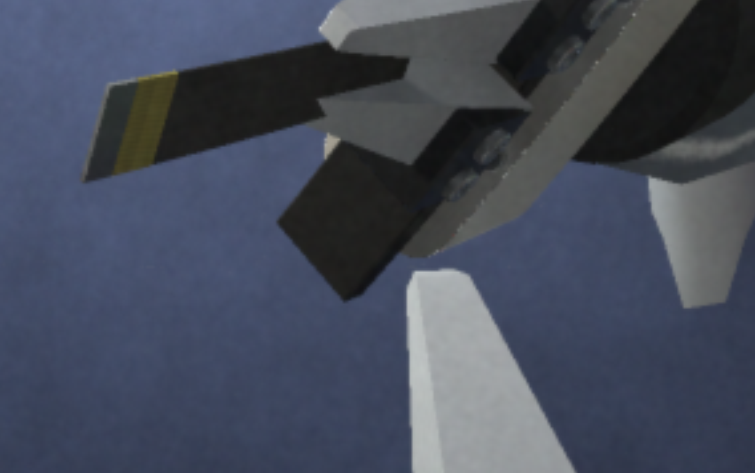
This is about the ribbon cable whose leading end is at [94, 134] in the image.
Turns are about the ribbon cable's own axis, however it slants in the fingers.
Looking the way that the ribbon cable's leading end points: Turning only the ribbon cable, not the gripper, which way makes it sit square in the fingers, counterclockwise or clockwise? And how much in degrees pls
counterclockwise, 18 degrees

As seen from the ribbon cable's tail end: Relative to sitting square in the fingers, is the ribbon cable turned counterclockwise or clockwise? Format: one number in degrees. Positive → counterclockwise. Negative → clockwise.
-18

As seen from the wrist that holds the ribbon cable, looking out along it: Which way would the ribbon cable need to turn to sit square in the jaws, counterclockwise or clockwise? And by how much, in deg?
counterclockwise, 18 degrees

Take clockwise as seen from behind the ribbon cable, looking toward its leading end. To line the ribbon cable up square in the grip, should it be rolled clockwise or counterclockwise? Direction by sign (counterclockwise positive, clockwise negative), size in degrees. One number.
18
